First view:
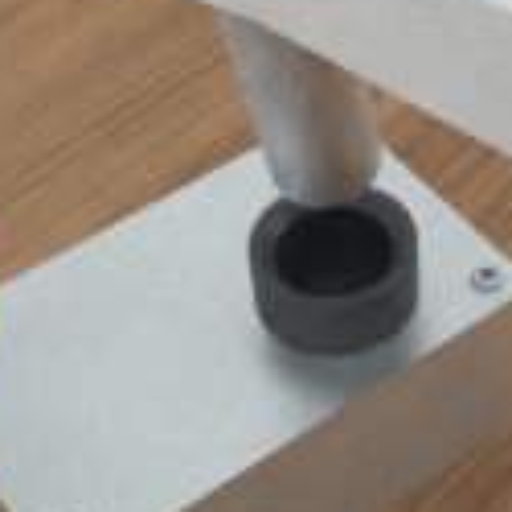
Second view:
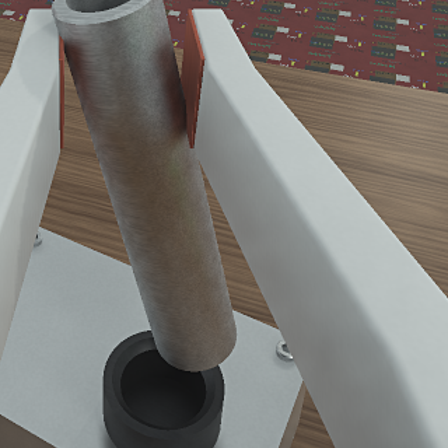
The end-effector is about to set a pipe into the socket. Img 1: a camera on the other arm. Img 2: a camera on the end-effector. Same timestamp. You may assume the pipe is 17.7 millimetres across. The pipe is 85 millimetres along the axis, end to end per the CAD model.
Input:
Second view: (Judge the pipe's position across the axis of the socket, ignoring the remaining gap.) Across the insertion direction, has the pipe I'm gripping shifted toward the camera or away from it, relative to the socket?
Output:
It has shifted away from the camera.

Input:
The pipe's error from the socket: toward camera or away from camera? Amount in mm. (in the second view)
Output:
Away from camera, 5 mm.

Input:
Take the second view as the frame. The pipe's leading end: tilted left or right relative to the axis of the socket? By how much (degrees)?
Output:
Right, 13°
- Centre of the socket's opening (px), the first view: (333, 242)
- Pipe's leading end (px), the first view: (325, 158)
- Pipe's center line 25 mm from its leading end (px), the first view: (298, 63)
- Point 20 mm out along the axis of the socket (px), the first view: (324, 150)
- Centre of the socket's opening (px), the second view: (163, 380)
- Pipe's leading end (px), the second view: (195, 334)
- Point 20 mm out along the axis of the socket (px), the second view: (167, 319)
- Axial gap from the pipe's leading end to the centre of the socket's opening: 11 mm
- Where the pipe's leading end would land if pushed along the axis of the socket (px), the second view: (192, 366)
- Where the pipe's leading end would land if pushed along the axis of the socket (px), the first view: (329, 206)
